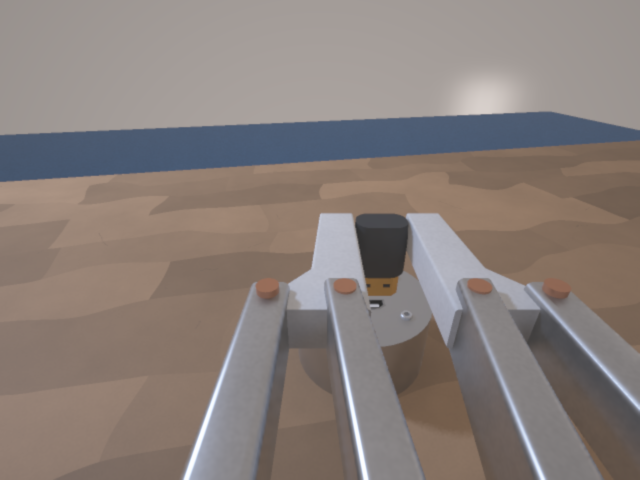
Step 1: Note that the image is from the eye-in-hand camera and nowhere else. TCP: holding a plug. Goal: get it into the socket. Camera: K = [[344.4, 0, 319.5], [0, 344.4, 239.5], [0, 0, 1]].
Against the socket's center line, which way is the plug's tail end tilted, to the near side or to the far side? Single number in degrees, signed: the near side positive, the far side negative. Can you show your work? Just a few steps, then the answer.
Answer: If it were straight, the plug would be seen about 52° from end-on
It's seen about 52° from end-on
Its tail end leans 52 - 52 = 0°
Answer: 0
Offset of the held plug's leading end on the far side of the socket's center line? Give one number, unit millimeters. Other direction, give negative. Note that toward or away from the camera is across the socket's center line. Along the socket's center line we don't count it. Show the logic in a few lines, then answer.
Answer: Lower end at (374,292), socket at (364,304)
Gap along the axis ≈ 16.8 mm
Pushed straight in, it lands at (370,330)
Its miss has a component of 24.9 px to the near side
Scale that way ≈ 1.85 px/mm
Offset = 24.9 / 1.85 = 13.5 mm
Answer: -13.5
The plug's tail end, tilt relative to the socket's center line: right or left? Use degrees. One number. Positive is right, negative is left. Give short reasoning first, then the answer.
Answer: Lower end at (374,292)
20 mm back along its center line: (379,238)
If it were straight, that would be at (379,238)
The difference has a component of 0.1 px right
At about 3.41 px/mm, that's 0.1 / 3.41 = 0.0 mm
Its tail end leans asin(0.0 / 20) = 0° that way
Answer: 0
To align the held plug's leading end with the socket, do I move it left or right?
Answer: Left
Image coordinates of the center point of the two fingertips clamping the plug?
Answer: (378,228)
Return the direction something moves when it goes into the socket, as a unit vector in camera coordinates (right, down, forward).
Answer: [0.00, 0.87, 0.49]
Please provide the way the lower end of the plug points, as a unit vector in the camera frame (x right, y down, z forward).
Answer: [0.00, 0.87, 0.49]
